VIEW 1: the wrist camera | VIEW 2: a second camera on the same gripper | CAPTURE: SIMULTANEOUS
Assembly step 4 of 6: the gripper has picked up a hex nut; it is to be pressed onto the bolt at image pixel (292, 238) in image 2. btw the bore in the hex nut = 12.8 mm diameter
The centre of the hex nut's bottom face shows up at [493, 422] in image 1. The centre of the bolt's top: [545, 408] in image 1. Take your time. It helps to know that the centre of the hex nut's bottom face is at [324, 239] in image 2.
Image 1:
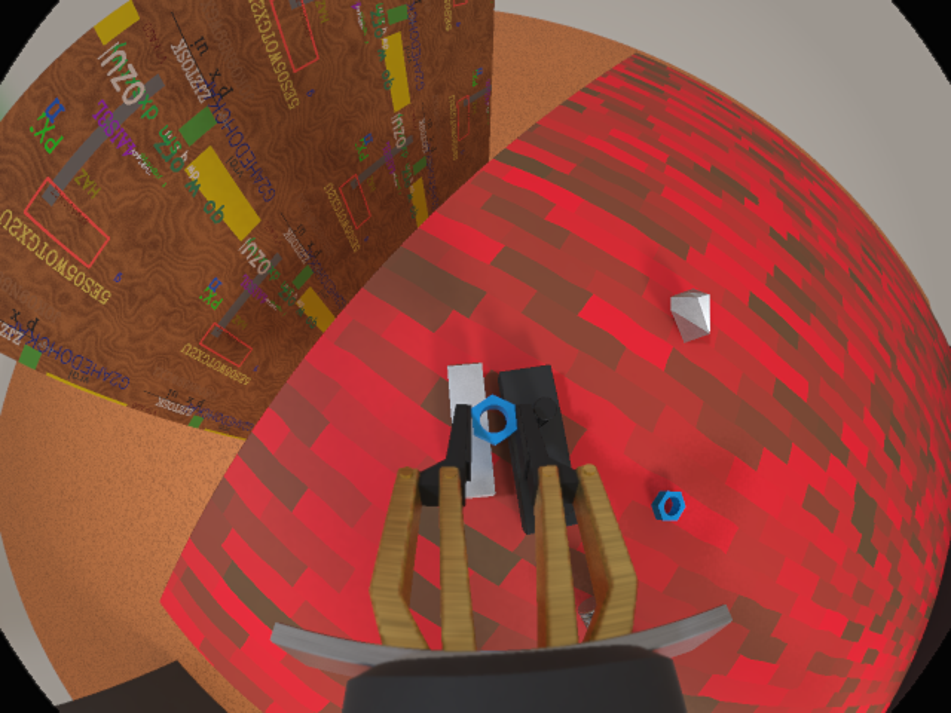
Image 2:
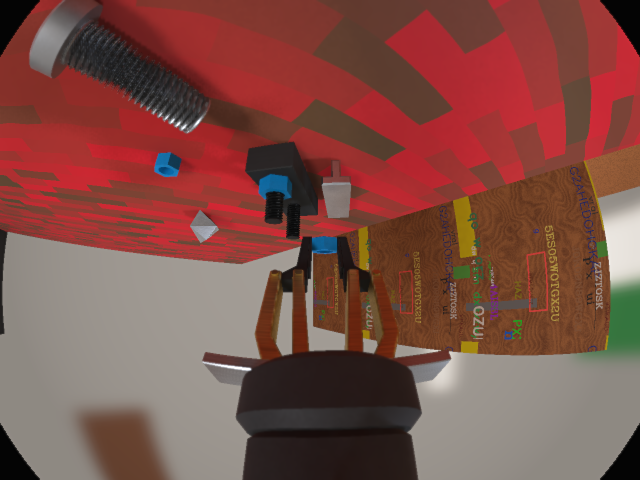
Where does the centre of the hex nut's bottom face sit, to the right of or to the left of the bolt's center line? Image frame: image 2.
Right
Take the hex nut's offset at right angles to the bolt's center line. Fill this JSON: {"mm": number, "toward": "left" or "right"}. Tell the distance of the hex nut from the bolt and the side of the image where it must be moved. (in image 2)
{"mm": 25.6, "toward": "left"}
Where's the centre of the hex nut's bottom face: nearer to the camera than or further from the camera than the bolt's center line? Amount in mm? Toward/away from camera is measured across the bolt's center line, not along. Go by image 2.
8.1 mm nearer
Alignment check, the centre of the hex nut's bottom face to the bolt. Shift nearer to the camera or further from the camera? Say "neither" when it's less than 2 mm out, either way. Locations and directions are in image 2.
Further
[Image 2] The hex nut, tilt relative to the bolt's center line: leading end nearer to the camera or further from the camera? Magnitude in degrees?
0.0°
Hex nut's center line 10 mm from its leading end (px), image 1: [494, 418]
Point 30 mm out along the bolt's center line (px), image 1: [560, 393]
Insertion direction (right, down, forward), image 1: [0.00, 0.34, 0.94]
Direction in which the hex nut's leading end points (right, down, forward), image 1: [0.00, 0.34, 0.94]
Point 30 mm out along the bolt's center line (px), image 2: [292, 274]
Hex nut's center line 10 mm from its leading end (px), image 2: [324, 251]
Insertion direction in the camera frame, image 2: [0.00, -0.98, 0.21]
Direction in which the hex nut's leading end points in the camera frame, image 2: [0.00, -0.98, 0.21]
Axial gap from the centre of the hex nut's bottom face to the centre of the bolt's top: 2.3 mm
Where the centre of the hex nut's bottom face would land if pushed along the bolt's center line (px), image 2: [324, 236]
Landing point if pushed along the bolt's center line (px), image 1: [492, 422]
